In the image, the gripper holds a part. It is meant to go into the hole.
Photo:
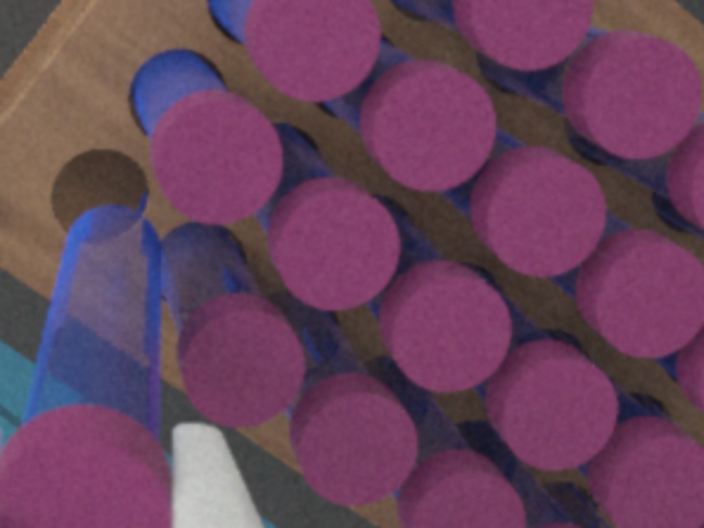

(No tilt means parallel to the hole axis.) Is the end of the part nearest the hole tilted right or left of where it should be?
right

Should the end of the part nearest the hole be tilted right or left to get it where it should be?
left

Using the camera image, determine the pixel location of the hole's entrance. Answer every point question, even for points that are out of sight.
[101, 197]

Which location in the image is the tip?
[113, 249]

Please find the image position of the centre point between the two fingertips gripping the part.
[88, 450]

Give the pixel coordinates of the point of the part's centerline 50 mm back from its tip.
[90, 433]

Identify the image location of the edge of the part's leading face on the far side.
[123, 289]

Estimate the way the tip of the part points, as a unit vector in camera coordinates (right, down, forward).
[0.00, -0.19, 0.98]

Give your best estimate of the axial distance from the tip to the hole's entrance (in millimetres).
22.3 mm

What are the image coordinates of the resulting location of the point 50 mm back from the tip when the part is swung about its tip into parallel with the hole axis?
[158, 427]

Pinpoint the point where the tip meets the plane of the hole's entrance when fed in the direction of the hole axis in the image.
[101, 200]
